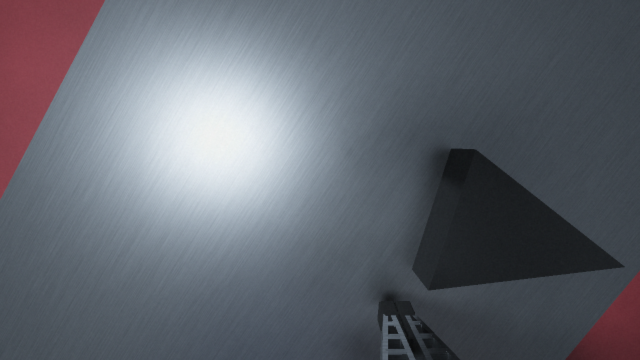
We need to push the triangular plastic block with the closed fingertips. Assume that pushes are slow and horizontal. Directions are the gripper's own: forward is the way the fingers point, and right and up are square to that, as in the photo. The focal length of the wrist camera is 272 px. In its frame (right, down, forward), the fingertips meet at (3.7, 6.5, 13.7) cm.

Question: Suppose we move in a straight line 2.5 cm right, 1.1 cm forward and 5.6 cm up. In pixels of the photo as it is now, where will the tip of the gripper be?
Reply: (449, 199)

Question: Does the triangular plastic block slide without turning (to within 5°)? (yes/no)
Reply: no

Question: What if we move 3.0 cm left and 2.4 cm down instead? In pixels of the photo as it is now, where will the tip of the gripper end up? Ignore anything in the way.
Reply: (333, 346)
